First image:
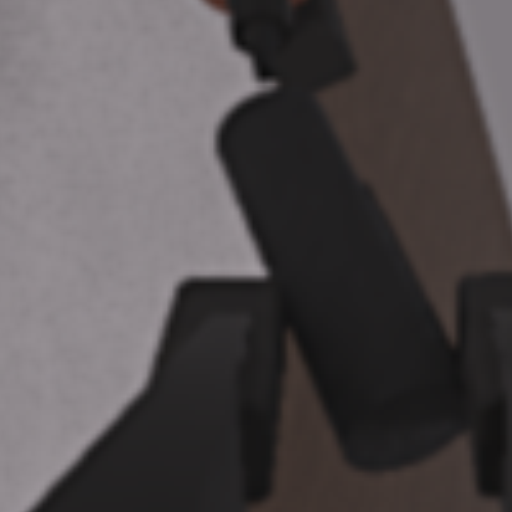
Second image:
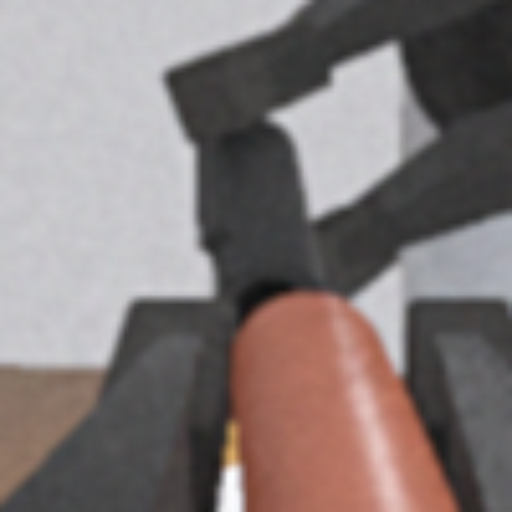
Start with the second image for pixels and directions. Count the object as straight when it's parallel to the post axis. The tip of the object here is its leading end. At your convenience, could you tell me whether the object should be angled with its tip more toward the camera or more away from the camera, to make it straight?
Toward
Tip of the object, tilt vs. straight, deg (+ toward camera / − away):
-14°
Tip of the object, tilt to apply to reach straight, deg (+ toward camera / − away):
14°
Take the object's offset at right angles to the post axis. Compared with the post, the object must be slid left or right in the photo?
Right
